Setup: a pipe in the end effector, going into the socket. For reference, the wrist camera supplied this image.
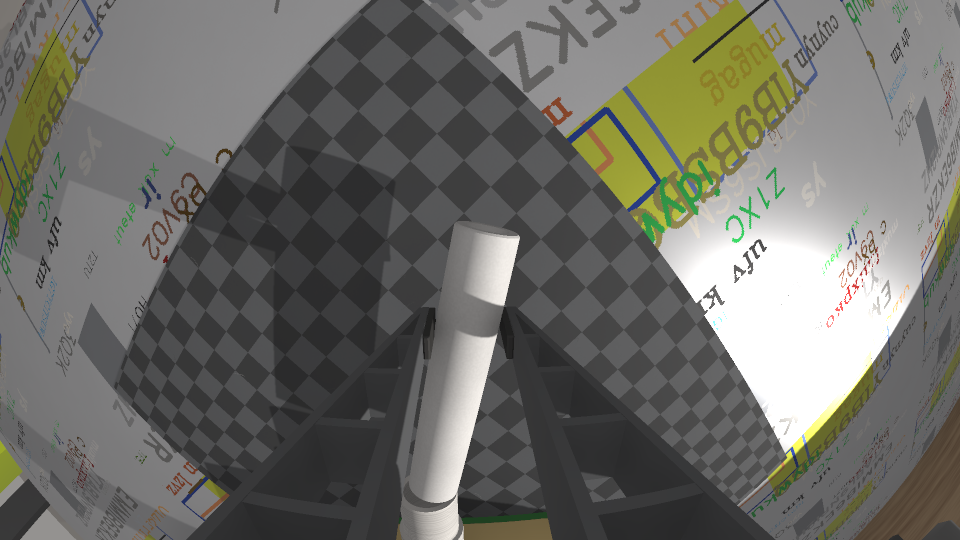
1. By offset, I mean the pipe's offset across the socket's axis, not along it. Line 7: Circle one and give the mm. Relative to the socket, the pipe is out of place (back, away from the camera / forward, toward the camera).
Forward, toward the camera, 2.1 mm
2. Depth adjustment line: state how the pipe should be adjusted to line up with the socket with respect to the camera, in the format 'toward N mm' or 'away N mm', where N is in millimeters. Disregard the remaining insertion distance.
away 2.1 mm
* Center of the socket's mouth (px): (427, 490)
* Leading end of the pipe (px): (433, 484)
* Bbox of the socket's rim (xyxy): [403, 474, 451, 507]
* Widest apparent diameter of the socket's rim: 48 px
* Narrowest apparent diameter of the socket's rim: 33 px
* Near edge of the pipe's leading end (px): (435, 502)
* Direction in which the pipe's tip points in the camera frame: [-0.20, 0.95, 0.24]
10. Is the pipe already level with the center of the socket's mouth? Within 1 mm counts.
No
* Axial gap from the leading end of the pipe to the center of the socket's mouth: 5.5 mm
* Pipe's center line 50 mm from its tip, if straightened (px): (425, 383)
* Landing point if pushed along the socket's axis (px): (434, 493)
